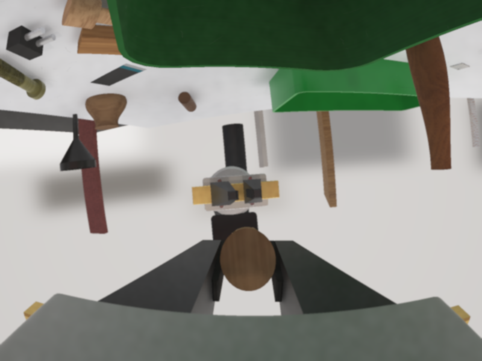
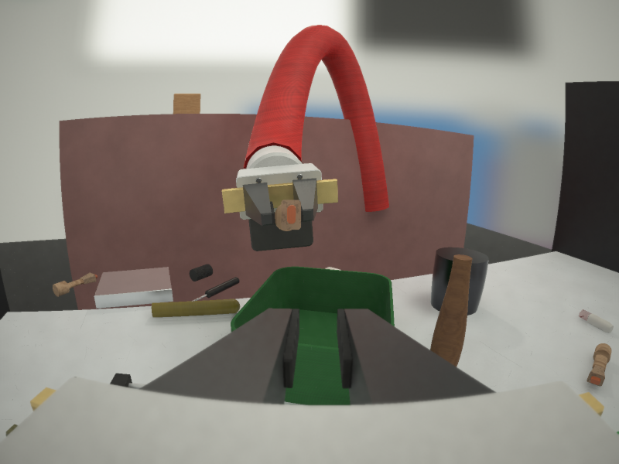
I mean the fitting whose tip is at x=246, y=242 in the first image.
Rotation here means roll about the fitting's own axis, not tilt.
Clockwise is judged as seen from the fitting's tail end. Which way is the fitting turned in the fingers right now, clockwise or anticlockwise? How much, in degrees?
anticlockwise, 6 degrees
